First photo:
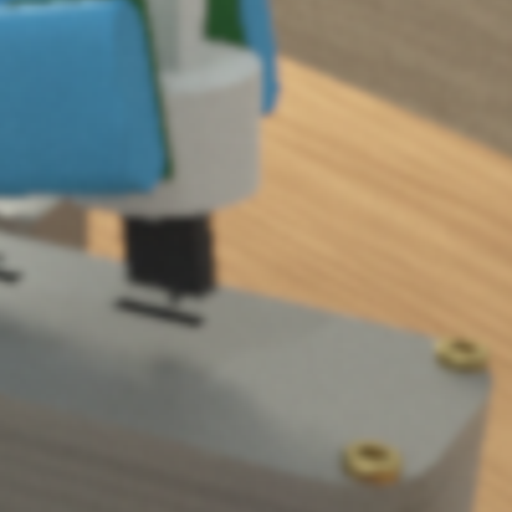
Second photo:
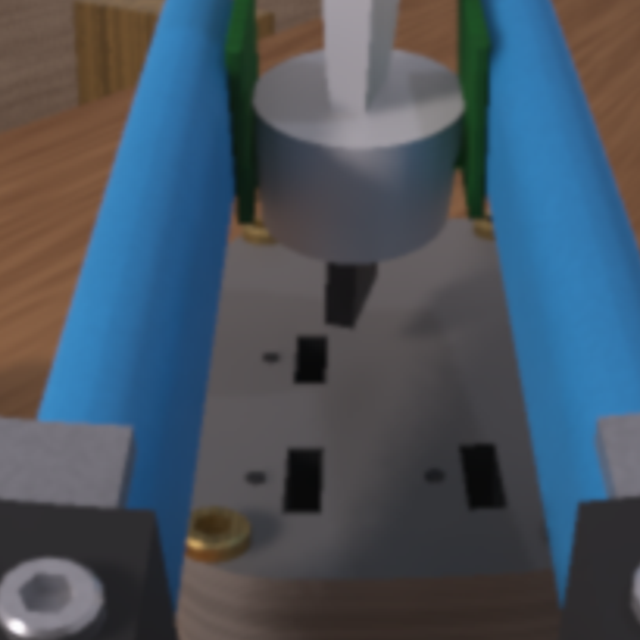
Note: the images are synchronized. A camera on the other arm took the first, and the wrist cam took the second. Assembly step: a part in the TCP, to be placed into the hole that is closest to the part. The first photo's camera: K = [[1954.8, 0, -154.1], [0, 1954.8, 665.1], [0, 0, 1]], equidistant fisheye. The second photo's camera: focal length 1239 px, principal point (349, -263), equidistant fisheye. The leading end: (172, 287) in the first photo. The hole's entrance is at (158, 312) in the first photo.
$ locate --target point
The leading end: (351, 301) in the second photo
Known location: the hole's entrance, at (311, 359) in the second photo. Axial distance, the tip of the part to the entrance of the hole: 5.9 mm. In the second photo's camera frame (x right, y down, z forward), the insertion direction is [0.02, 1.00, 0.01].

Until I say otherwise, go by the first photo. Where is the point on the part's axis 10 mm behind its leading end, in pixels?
(164, 209)
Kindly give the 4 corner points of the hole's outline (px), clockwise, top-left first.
(109, 307), (122, 297), (208, 318), (196, 328)
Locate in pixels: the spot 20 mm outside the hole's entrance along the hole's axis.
(167, 161)
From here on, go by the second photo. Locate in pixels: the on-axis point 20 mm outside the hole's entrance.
(306, 205)
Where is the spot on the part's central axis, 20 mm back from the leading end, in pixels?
(357, 155)
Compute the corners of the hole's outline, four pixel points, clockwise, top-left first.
(297, 335), (328, 335), (326, 383), (293, 383)
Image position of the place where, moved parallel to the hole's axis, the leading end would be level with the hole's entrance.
(352, 344)
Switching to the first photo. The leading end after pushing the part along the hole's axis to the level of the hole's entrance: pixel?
(169, 332)
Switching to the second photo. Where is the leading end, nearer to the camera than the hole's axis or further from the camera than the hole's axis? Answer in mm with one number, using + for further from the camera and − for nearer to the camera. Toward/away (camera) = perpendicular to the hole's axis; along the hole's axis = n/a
4
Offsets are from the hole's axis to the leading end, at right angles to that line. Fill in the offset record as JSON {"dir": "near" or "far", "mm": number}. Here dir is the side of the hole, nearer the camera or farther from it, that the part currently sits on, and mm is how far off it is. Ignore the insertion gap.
{"dir": "far", "mm": 4}
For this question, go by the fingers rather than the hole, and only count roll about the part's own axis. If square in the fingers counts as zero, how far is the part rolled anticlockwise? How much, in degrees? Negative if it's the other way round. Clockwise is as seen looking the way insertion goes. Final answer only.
-14
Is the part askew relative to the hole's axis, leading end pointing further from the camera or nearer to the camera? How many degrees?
Further, 8 deg
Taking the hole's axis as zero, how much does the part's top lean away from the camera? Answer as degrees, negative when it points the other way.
-8
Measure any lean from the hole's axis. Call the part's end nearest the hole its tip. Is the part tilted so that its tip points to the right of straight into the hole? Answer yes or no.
no
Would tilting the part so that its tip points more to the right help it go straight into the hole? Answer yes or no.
yes
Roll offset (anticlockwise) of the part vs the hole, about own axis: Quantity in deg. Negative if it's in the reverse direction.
-14
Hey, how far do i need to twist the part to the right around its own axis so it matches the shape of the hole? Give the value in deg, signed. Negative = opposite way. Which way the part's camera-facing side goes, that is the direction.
14
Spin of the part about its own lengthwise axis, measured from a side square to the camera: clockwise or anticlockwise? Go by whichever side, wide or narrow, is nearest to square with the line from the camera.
Clockwise
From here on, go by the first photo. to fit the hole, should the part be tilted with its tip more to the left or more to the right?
left
